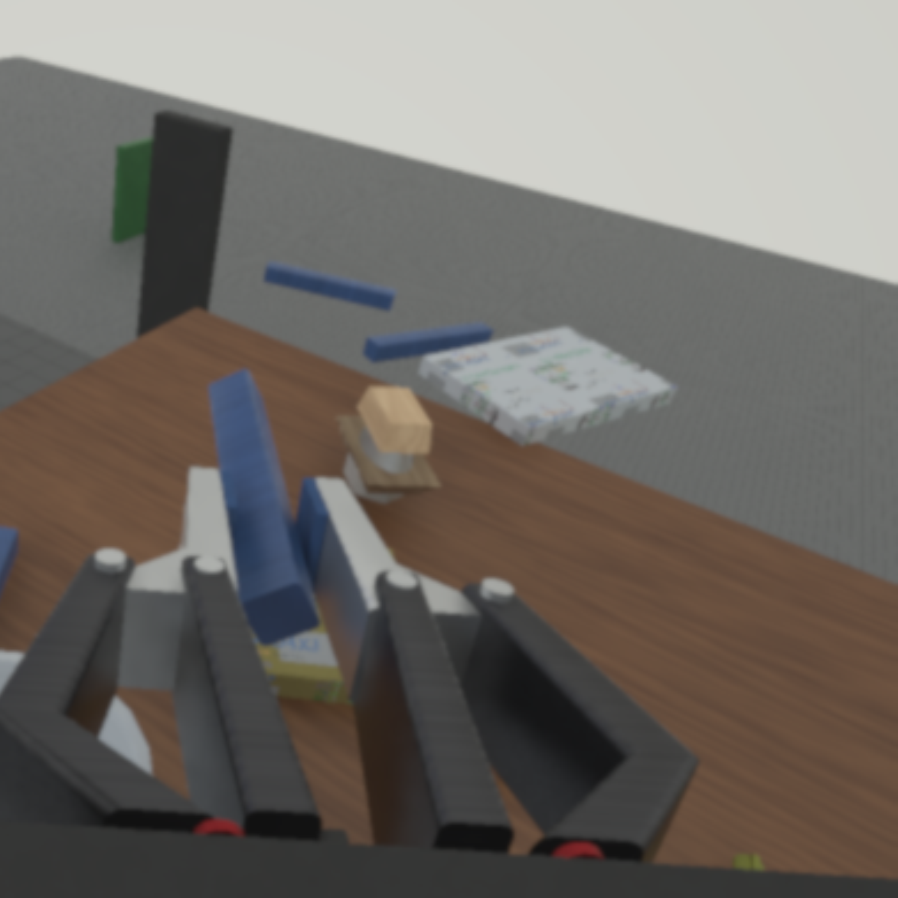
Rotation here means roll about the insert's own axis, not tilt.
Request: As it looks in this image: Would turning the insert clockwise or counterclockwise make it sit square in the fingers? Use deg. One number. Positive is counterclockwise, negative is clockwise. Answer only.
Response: -31.8
